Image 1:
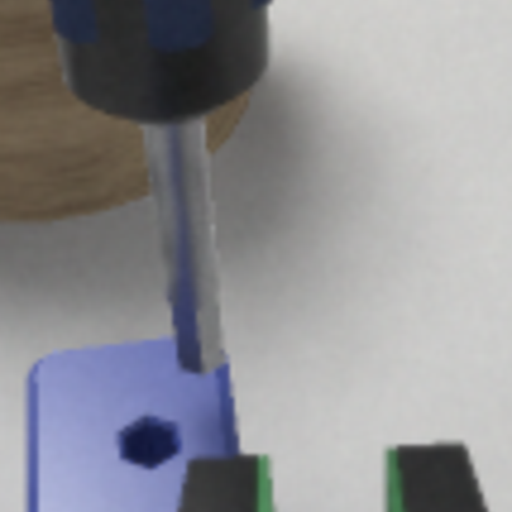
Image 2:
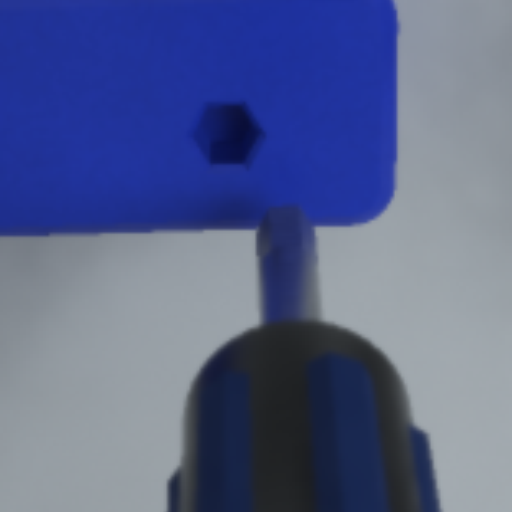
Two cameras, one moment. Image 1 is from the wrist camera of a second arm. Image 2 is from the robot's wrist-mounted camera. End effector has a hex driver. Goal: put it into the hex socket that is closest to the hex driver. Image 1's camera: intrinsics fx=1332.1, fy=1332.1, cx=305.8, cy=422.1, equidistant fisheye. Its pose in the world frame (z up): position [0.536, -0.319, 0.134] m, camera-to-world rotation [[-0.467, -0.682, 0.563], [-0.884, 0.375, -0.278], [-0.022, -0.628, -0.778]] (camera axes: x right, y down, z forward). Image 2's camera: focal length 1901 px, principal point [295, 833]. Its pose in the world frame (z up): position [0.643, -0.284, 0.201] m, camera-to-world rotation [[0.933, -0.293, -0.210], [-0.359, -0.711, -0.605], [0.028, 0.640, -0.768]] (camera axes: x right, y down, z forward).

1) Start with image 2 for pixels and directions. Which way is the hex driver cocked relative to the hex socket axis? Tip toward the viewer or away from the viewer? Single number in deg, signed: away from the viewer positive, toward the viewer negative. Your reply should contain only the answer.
0
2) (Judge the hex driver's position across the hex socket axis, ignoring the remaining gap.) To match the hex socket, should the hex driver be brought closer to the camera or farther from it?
Closer
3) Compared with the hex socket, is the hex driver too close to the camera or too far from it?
Too far
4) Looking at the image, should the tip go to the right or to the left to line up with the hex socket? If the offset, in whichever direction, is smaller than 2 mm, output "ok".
left
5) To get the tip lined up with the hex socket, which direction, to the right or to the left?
left
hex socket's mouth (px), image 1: [149, 441]
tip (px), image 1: [200, 358]
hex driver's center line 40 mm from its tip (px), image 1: [163, 35]
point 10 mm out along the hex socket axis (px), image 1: [138, 378]
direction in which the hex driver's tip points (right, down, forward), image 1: [0.02, 0.63, 0.78]
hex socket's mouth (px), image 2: [225, 137]
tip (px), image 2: [285, 229]
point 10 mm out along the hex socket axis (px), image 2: [225, 178]
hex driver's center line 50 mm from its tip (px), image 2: [302, 507]
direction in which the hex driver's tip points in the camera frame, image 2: [-0.03, -0.64, 0.77]
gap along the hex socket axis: 0.0060 m
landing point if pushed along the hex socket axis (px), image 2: [284, 204]
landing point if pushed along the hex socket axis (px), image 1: [205, 396]
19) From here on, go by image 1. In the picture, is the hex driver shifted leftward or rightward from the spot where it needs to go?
It's shifted rightward.
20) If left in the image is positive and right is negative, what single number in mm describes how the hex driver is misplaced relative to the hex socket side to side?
-6.6 mm
